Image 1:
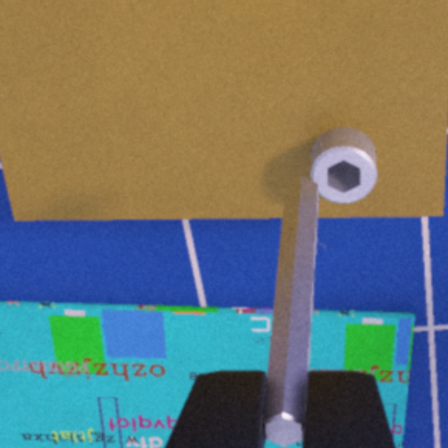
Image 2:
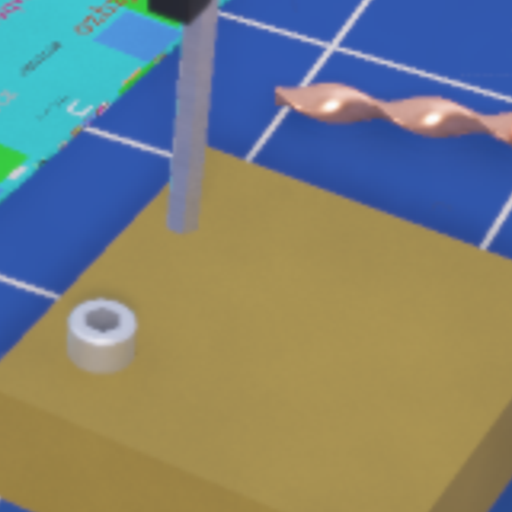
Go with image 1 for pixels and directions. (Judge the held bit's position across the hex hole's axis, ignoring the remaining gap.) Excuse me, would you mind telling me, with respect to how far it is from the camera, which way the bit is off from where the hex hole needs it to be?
Too near the camera

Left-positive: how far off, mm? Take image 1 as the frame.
5 mm

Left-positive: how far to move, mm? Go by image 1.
-5 mm

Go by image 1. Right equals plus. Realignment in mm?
5 mm
